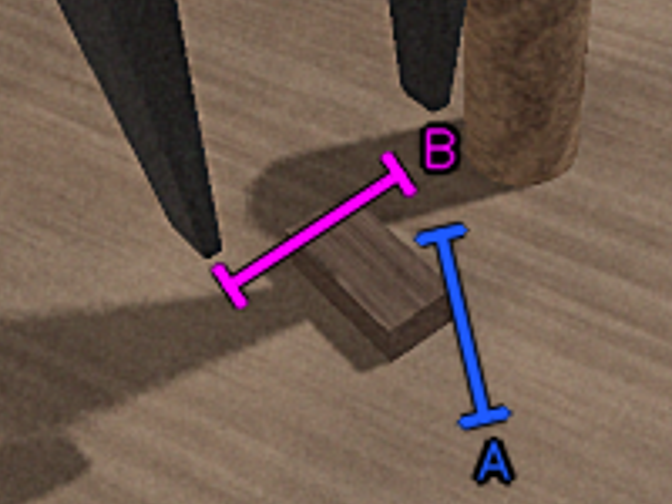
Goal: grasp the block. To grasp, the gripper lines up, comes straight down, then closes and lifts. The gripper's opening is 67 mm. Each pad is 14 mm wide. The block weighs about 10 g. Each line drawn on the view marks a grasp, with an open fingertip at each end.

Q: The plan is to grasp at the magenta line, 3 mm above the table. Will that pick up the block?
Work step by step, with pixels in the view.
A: Open fingertips: (229, 286) and (398, 174)
Way in: clear.
The fingers overlap it by 12 mm from their tips.
Width at the pads: 23 mm
Once gripped, the pads press on it head-on.
Weight: about 10 g
Center of mass: (369, 274), 24 mm horizontally from the middle of where it's gripped
The pads can hold that.
Answer: Yes
